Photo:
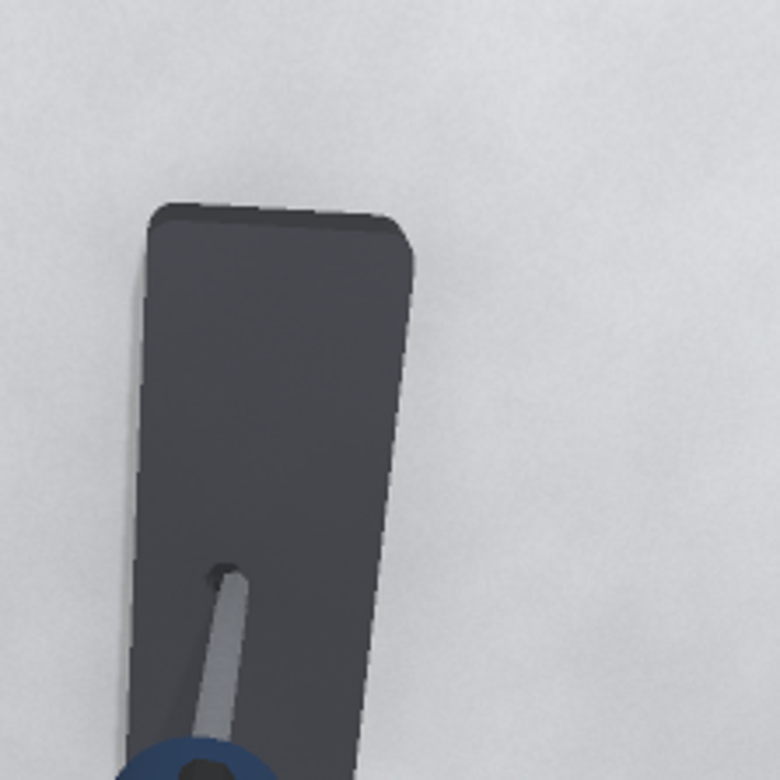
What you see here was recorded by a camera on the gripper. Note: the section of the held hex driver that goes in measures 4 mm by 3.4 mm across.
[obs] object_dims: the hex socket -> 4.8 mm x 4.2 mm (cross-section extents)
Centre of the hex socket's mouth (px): (224, 579)
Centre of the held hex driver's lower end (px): (234, 584)
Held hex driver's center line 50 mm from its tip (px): (210, 740)
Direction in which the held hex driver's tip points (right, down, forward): [0.06, -0.45, 0.89]
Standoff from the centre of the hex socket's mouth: 0.20 cm
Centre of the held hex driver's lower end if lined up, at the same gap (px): (224, 585)
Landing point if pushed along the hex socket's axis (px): (234, 578)
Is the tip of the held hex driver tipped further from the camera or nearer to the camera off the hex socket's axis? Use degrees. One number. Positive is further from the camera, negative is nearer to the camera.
4
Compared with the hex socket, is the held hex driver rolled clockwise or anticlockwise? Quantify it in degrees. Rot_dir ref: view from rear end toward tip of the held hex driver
Hard to tell from this view: somewhere between 12° anticlockwise and 43° anticlockwise. A closer look or another angle would help.
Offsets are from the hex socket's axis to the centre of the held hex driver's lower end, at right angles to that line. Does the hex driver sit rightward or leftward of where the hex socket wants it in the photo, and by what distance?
Rightward, 1.3 mm
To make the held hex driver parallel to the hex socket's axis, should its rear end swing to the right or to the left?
Right
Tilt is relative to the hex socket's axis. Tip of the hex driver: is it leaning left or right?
Right.
